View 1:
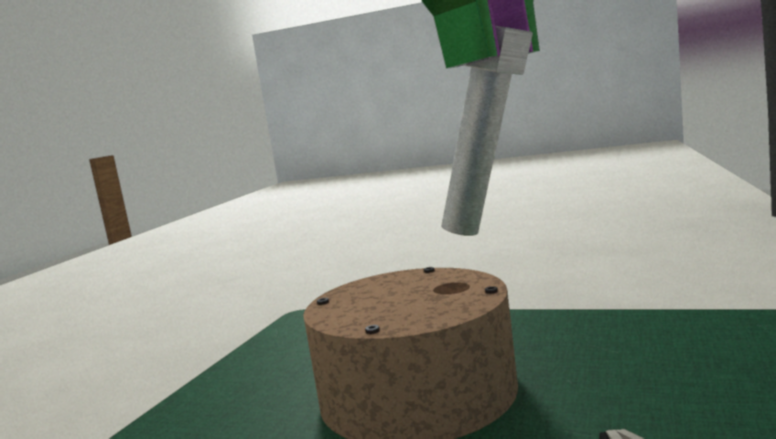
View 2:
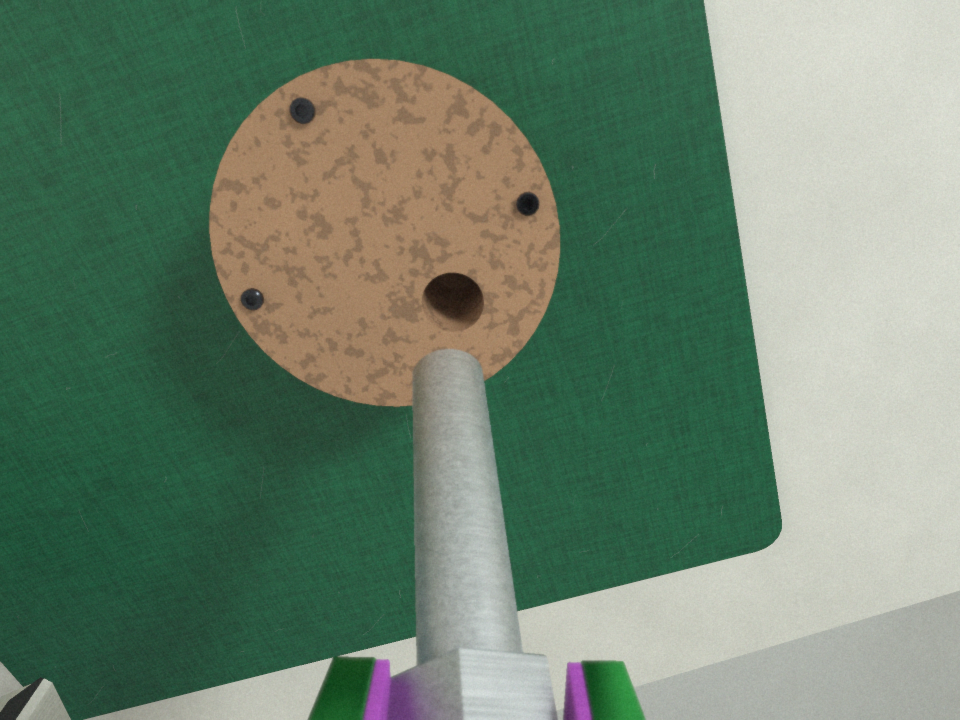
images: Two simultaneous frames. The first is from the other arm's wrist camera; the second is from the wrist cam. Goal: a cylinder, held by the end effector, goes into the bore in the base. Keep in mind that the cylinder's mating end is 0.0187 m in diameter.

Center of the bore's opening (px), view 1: (451, 288)
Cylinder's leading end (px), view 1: (459, 229)
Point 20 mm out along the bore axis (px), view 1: (446, 250)
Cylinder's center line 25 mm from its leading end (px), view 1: (469, 180)
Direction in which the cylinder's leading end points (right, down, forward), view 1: [-0.15, 0.94, 0.31]
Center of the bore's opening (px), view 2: (452, 302)
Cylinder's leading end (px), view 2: (447, 375)
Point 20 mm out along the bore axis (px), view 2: (450, 325)
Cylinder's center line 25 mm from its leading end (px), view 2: (453, 447)
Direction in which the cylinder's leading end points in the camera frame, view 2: [-0.09, -0.66, 0.75]
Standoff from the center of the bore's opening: 32 mm
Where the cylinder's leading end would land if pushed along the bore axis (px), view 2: (451, 333)
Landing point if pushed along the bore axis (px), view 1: (467, 290)
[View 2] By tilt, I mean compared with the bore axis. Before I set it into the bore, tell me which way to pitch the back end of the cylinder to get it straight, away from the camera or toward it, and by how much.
Toward the camera by 17°
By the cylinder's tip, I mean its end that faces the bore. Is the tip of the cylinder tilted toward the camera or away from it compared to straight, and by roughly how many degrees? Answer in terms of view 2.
Toward the camera, 17°
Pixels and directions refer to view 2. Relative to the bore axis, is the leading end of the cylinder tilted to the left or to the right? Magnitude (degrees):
Left, 6 degrees
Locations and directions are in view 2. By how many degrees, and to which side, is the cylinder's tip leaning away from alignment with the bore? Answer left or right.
6 degrees, left
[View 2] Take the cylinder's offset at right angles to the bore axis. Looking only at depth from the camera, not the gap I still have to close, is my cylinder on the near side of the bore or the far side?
It's on the far side.
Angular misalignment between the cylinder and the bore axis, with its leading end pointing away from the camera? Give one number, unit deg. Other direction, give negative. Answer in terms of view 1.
6
